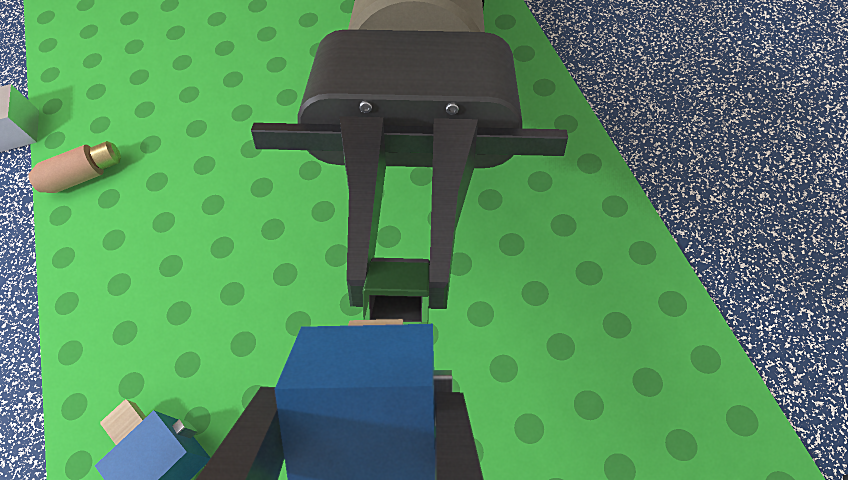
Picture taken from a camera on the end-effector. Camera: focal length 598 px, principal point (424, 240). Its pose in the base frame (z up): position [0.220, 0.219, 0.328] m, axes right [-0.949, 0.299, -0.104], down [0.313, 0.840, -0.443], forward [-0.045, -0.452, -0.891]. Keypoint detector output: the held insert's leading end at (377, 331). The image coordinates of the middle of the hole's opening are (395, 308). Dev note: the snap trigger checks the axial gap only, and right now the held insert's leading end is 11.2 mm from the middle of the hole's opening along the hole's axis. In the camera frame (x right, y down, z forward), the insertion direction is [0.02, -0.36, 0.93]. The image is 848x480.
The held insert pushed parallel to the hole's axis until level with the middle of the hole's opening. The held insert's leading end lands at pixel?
(380, 312)
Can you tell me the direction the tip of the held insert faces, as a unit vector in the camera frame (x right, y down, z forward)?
[0.02, -0.35, 0.94]
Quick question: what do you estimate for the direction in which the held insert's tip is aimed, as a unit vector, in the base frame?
[-0.17, -0.71, -0.68]
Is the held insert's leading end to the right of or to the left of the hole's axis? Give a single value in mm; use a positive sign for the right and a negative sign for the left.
-4.2
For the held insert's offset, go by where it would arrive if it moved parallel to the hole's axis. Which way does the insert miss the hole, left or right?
left
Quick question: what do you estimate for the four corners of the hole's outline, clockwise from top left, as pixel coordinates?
(369, 295), (421, 297), (420, 321), (370, 320)
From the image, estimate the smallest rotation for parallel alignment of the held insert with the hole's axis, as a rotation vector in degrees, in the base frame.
[0, 0, 0]
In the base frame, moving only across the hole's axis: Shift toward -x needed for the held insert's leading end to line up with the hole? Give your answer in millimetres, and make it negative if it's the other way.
4.6
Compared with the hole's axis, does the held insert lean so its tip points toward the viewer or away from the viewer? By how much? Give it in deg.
Away, 1°
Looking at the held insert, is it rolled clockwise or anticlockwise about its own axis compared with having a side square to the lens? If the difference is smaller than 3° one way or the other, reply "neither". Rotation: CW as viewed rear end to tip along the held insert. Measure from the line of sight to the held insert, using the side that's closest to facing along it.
Anticlockwise
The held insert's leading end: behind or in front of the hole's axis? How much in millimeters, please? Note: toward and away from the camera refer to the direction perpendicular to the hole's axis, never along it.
Behind, 2.2 mm
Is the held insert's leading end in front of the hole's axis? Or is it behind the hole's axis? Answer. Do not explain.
Behind
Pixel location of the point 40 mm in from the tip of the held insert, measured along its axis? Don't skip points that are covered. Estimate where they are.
(361, 421)
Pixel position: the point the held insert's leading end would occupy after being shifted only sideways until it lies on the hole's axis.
(392, 327)
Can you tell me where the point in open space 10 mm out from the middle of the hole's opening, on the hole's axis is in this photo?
(393, 325)
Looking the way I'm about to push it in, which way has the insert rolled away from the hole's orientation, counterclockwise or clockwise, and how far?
Counterclockwise, 3°.
